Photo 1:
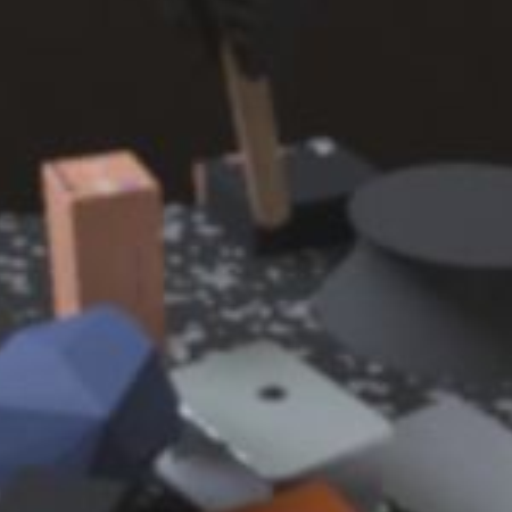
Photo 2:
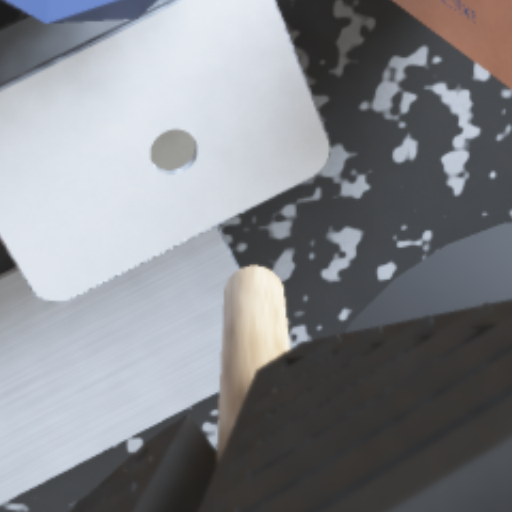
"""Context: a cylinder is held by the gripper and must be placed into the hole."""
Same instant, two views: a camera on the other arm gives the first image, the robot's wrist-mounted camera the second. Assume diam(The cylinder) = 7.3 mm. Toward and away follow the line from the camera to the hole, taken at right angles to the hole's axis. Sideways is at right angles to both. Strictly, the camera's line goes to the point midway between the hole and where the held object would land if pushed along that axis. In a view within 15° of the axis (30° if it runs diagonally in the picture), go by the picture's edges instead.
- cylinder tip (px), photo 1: [271, 215]
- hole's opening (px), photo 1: [272, 393]
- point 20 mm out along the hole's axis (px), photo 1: [272, 318]
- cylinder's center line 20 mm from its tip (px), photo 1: [259, 142]
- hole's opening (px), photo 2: [174, 152]
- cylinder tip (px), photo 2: [253, 294]
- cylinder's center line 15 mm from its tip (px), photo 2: [255, 336]
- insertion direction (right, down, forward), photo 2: [-0.28, -0.49, 0.82]
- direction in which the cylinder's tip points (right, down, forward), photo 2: [-0.01, -0.32, 0.95]
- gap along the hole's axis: 45.9 mm
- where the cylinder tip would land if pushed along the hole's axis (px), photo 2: [169, 150]
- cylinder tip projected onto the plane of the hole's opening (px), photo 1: [271, 395]
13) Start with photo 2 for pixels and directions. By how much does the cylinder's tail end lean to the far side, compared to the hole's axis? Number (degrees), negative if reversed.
-18
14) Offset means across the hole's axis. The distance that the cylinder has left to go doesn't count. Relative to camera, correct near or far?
Far
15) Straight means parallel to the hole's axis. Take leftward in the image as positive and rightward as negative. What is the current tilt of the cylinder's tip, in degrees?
-9°
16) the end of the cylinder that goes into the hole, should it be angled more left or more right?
left
